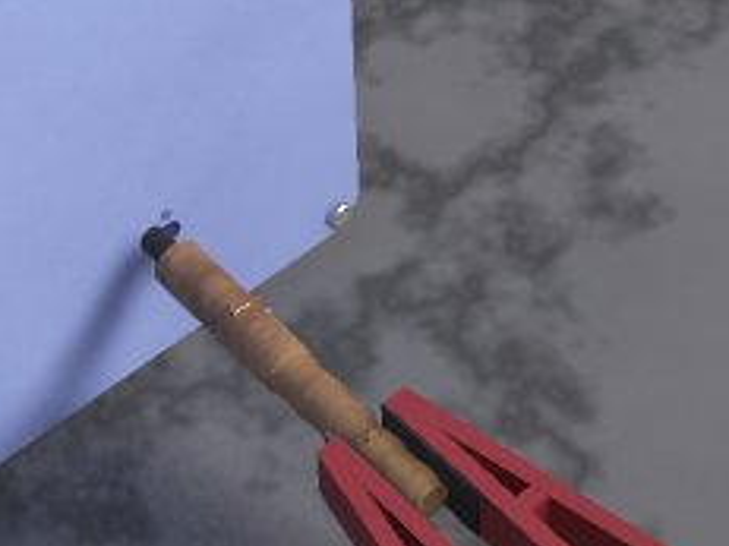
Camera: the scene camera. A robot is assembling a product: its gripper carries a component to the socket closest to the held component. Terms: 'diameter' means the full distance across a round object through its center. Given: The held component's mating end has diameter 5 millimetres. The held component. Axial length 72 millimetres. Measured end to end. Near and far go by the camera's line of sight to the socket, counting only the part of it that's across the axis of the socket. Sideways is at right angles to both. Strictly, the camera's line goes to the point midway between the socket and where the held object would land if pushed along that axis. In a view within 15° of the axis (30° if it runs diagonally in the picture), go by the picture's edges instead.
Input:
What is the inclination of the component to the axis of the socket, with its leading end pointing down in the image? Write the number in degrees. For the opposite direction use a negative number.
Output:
0
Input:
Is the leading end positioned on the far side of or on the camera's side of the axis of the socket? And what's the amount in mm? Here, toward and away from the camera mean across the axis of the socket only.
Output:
Camera's side, 3.7 mm
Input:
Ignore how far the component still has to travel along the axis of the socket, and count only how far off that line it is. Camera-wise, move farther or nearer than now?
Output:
Farther
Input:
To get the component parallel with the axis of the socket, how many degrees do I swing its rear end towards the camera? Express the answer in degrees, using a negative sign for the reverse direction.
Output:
0
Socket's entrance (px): (168, 234)
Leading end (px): (150, 237)
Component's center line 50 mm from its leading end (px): (339, 418)
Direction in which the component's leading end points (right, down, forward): [-0.66, -0.58, 0.47]
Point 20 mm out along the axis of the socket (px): (240, 303)
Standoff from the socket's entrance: 0.2 mm
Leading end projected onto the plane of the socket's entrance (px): (150, 236)
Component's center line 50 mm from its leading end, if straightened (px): (339, 418)
